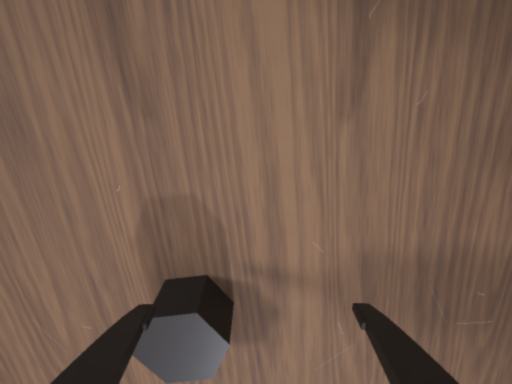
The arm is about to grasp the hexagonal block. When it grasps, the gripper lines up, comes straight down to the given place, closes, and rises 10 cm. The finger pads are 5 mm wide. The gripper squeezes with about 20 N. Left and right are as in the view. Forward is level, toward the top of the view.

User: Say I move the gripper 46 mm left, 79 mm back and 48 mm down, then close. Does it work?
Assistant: No.
